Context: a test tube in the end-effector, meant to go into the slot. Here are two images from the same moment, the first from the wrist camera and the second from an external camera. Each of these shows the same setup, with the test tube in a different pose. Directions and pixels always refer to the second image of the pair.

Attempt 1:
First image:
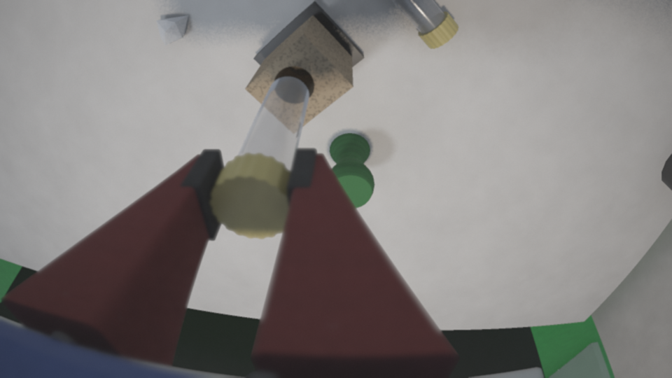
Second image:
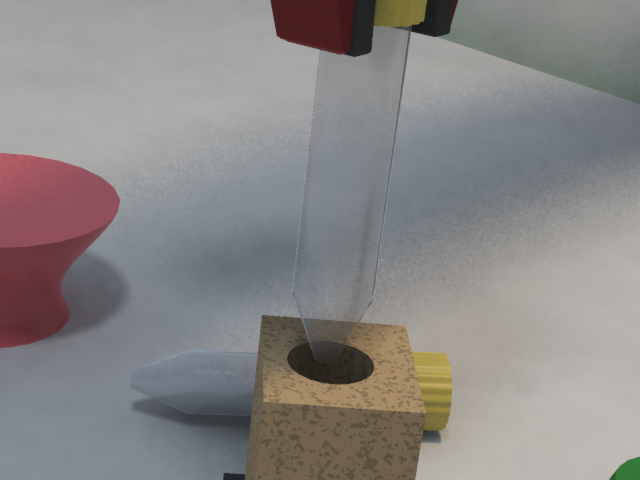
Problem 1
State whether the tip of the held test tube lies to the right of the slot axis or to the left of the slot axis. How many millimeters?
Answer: 1.6 mm left

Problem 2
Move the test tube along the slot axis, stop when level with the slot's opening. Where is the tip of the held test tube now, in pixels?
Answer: (324, 359)

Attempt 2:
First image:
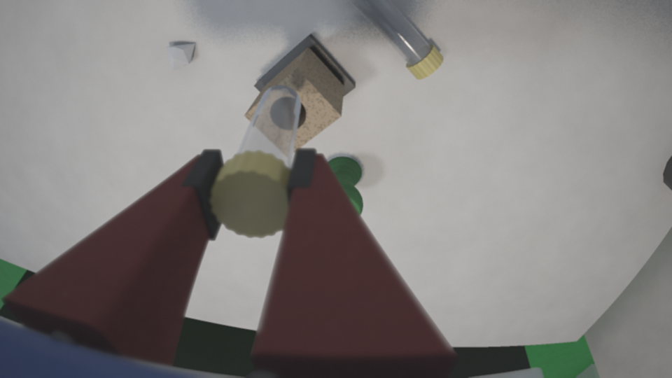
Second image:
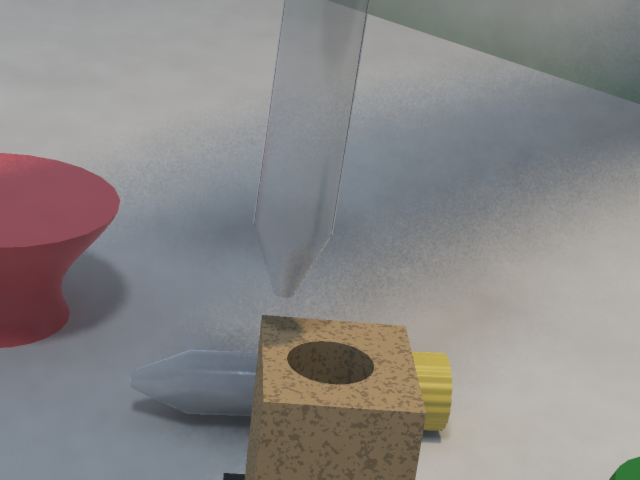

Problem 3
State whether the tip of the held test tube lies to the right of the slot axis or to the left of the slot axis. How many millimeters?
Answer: 13.4 mm left

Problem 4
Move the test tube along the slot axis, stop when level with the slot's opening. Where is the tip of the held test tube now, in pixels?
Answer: (278, 334)

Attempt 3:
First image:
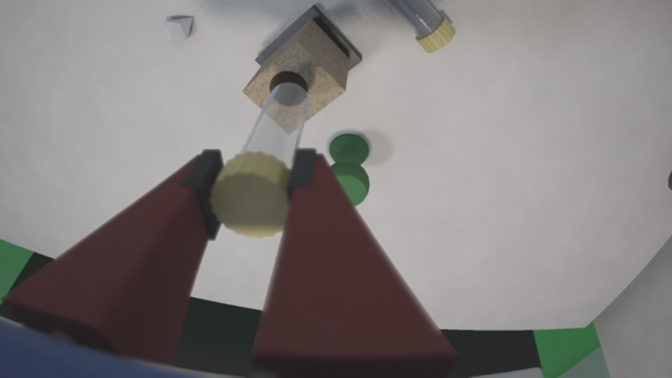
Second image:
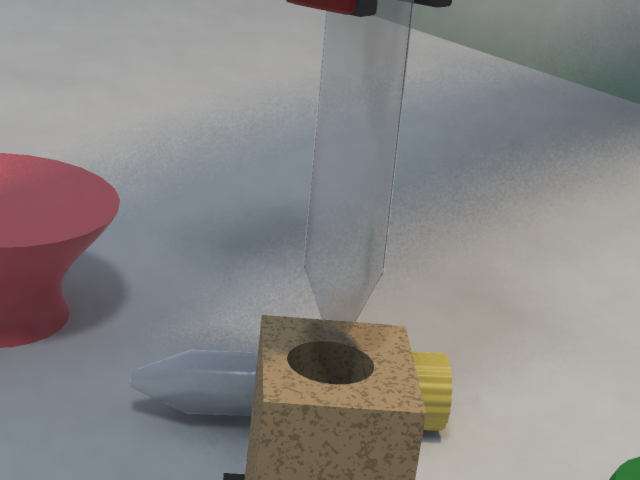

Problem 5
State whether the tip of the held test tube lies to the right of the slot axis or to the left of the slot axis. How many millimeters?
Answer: 0.6 mm right

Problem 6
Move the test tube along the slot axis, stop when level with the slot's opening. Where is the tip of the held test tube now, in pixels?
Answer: (334, 353)

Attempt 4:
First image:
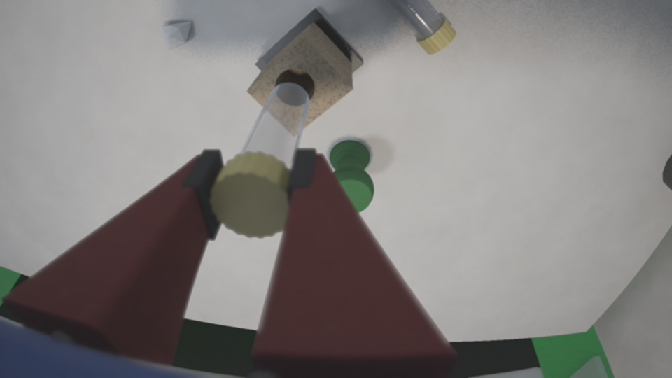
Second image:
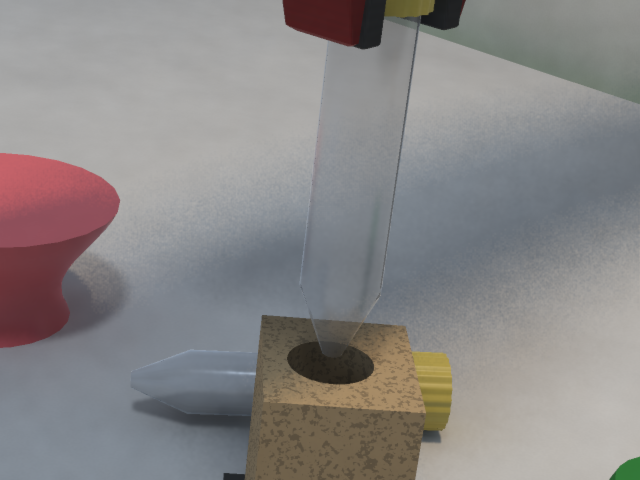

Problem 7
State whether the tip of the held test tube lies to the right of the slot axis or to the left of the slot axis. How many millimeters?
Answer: 0.0 mm

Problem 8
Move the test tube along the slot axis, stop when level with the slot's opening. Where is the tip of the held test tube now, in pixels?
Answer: (330, 362)

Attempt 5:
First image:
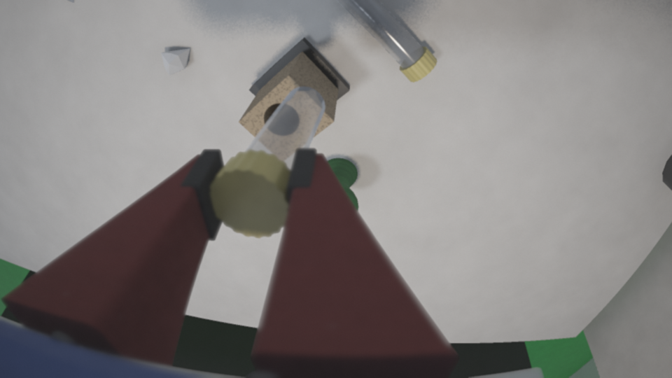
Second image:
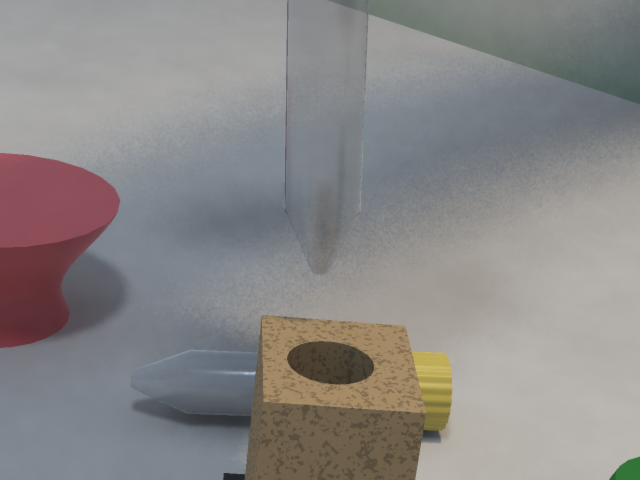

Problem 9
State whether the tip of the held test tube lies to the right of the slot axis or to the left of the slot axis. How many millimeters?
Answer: 5.4 mm left

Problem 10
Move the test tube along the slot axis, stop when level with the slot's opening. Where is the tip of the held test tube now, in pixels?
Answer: (315, 308)
